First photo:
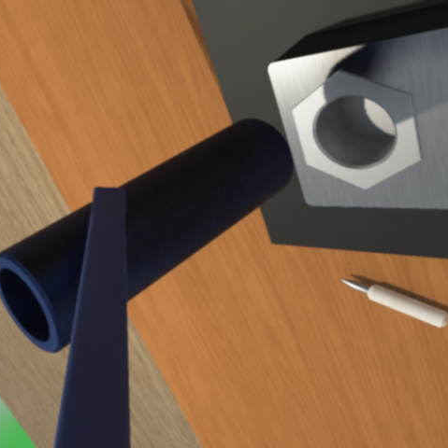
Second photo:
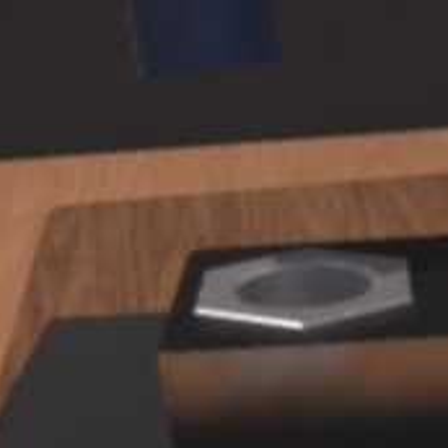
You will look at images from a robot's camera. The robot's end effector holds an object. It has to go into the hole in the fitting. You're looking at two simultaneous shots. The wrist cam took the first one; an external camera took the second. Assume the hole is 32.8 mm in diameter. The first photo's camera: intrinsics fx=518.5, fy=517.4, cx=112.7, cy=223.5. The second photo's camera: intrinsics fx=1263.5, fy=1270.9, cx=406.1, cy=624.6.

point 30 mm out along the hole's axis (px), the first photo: (323, 169)
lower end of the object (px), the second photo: (211, 69)
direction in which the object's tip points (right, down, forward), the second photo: [0.12, 0.90, 0.42]
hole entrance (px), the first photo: (352, 133)
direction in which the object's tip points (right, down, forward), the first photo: [0.73, -0.44, 0.53]
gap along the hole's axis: 45.1 mm
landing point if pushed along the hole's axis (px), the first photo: (306, 107)
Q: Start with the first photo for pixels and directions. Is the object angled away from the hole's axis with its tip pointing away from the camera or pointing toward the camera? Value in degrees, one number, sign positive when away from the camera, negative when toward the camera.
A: 2
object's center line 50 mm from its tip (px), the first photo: (170, 212)
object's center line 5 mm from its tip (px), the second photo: (207, 44)
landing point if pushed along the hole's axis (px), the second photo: (235, 268)
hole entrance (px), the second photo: (304, 283)
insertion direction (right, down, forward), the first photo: [0.63, -0.56, 0.53]
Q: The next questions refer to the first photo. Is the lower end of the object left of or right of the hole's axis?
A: left
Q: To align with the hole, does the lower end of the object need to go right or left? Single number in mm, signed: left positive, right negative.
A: -22.2
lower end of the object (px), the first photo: (256, 158)
